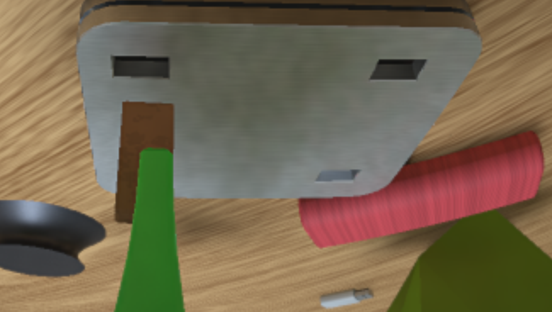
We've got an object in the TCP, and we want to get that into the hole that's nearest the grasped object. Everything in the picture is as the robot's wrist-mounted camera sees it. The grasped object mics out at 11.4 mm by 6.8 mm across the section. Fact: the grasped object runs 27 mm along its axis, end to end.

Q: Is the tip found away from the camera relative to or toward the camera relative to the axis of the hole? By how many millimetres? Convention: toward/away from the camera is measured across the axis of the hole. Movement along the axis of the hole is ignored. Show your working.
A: Tip at (148, 108), hole at (140, 68)
Gap along the axis ≈ 9.6 mm
Pushed straight in, it lands at (149, 73)
Its miss has a component of 5.4 px away from the camera
Scale that way ≈ 2.48 px/mm
Offset = 5.4 / 2.48 = 2.2 mm
Answer: Away, 2.2 mm
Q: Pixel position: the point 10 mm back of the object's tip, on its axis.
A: (146, 147)
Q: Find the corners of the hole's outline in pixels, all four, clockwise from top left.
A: (112, 56), (169, 57), (168, 78), (113, 77)
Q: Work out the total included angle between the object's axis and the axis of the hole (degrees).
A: 0°
